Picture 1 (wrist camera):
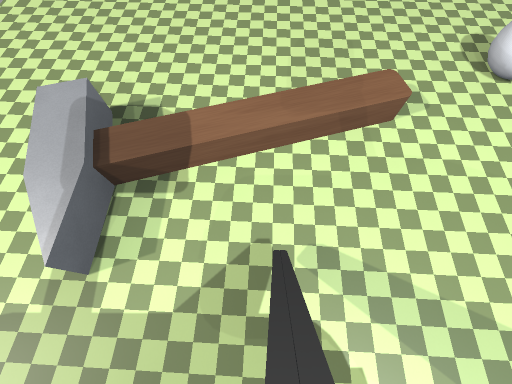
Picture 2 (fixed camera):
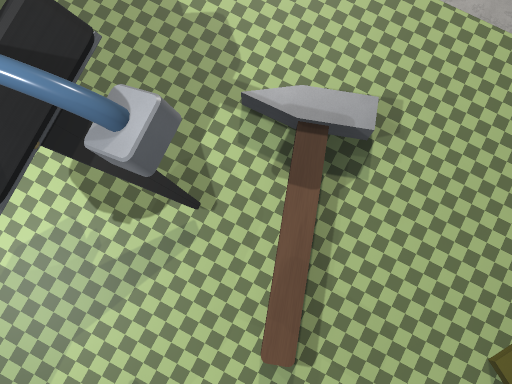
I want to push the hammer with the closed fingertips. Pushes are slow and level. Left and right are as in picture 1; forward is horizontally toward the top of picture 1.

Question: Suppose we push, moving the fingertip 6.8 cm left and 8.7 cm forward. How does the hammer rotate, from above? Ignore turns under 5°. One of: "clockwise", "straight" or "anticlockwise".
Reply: anticlockwise
